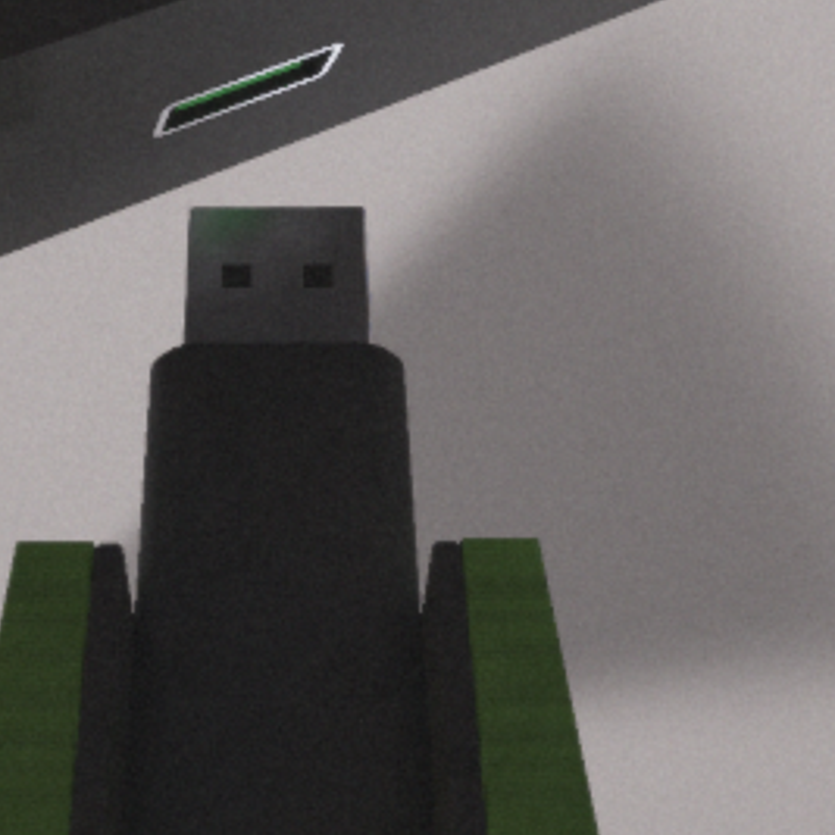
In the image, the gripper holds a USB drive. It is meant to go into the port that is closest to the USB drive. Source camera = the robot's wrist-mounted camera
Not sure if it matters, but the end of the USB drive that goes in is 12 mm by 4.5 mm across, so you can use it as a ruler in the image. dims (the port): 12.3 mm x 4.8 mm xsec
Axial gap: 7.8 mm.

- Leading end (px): (277, 223)
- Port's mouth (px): (248, 89)
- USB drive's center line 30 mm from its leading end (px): (278, 678)
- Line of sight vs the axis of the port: 74 deg
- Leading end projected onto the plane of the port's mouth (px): (230, 124)
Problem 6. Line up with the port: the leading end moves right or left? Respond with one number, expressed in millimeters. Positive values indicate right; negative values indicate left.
2.1
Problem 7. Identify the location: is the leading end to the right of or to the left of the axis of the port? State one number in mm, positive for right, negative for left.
-2.1
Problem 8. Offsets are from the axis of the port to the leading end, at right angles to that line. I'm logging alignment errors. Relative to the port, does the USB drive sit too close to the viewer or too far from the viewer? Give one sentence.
It sits too far from the viewer.
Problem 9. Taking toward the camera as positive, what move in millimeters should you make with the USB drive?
6.1 mm
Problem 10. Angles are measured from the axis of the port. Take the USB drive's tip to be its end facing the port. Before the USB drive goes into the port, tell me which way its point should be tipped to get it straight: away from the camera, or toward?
Toward
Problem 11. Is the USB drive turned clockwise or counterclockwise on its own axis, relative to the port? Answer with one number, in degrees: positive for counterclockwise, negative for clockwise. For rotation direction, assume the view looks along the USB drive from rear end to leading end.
9
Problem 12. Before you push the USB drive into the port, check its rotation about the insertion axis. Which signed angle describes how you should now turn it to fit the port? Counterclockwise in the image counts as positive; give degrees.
-9°
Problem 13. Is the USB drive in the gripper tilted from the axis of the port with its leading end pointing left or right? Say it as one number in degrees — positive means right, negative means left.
20
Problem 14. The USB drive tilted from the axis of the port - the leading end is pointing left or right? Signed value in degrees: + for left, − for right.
-20
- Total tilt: 33 deg
